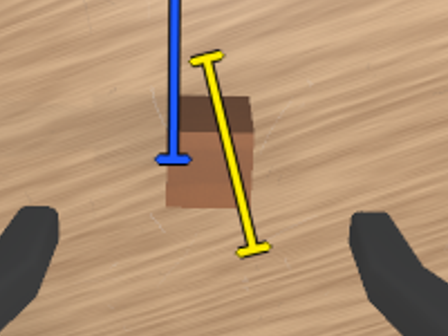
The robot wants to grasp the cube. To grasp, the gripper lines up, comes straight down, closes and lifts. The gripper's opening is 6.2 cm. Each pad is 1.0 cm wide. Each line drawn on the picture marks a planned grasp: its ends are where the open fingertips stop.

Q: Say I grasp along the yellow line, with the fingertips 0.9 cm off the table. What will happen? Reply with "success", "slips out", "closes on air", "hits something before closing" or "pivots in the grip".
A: success
